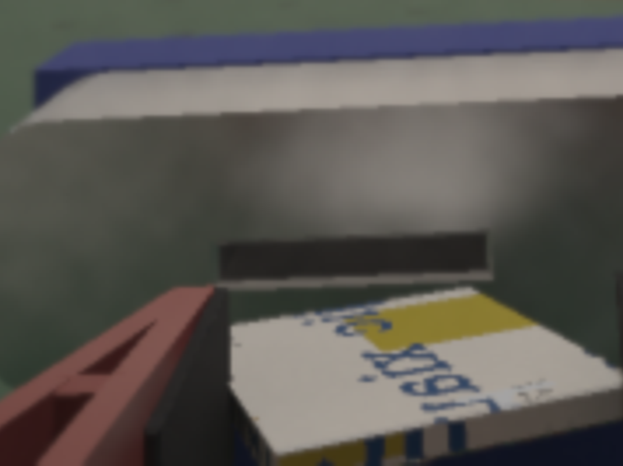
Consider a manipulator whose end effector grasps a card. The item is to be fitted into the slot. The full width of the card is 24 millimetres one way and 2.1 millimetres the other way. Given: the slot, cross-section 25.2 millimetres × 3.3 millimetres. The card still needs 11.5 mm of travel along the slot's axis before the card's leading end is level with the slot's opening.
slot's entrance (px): (351, 260)
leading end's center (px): (336, 322)
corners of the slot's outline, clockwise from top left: (216, 246), (485, 236), (487, 273), (218, 284)
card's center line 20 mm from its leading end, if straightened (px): (304, 448)
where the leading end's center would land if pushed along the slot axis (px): (349, 269)
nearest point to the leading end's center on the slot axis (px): (338, 312)

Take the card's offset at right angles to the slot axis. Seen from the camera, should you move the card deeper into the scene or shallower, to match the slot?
Shallower

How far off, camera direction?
0.8 mm too far from the camera.

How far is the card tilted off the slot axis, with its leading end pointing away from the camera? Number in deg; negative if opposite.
16
